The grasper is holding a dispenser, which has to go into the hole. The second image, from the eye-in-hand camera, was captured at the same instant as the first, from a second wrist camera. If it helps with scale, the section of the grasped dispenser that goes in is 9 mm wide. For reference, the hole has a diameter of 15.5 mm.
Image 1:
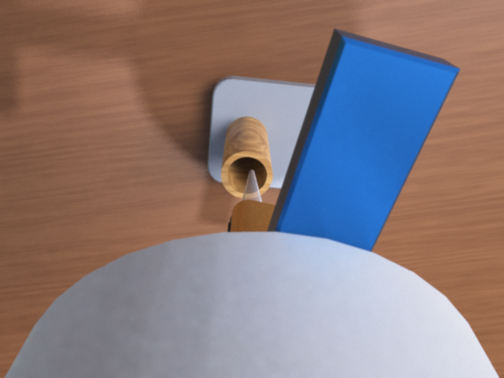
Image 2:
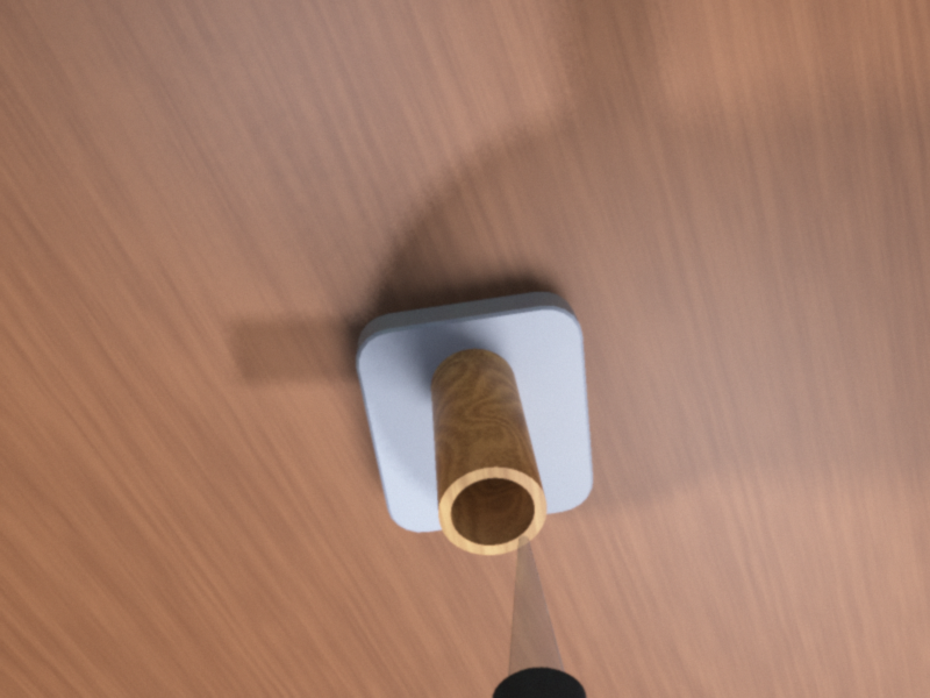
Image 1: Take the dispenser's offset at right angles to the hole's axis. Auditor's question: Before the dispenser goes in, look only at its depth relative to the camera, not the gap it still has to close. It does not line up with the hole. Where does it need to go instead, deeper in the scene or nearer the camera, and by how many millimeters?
Deeper in the scene, 4 mm
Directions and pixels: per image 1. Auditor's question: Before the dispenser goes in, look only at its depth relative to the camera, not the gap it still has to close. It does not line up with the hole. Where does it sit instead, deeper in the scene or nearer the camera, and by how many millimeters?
Nearer the camera, 4 mm
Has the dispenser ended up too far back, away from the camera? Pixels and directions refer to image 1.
No
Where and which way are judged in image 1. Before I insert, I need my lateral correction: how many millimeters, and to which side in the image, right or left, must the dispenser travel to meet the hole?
2 mm, left
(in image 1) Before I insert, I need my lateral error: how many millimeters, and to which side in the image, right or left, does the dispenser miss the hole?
2 mm, right
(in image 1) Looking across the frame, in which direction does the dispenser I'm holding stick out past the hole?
To the right.
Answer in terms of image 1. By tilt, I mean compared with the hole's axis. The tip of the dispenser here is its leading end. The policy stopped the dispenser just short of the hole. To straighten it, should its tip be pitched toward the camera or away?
Its tip should be pitched away from the camera.
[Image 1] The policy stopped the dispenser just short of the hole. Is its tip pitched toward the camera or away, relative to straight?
Its tip is pitched toward the camera.
